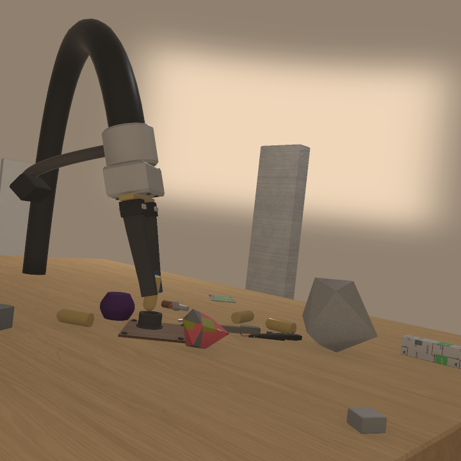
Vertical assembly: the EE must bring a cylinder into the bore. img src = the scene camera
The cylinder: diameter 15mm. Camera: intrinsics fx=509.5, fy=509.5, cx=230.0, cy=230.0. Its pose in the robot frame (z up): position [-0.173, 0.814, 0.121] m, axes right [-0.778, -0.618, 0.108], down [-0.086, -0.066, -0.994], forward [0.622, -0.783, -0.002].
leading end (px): (148, 310)
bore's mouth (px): (150, 312)
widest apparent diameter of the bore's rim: 14 px
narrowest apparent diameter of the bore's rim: 2 px
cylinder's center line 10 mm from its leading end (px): (149, 302)
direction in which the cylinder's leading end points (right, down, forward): [-0.20, 0.98, 0.06]
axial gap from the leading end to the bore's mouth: 0.8 mm
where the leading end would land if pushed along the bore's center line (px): (148, 311)
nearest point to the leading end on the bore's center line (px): (150, 312)
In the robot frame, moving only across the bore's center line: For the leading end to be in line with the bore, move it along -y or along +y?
+y
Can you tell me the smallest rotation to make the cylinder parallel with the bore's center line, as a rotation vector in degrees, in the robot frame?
[-1, 6, 0]
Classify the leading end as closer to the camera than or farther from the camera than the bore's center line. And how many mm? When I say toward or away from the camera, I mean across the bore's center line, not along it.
Hard to tell from this view: somewhere between 3.0 mm farther and 29.0 mm farther. A closer look or another angle would help.
